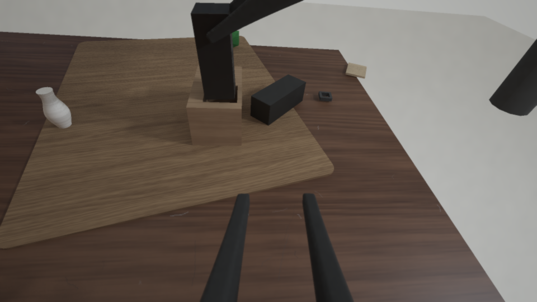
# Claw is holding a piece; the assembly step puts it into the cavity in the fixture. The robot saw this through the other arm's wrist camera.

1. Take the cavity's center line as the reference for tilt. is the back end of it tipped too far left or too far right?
left

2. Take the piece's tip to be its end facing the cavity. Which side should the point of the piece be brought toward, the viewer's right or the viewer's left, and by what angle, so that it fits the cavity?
The viewer's left, 2.8°

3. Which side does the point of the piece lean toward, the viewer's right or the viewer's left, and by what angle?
The viewer's right, 2.8°
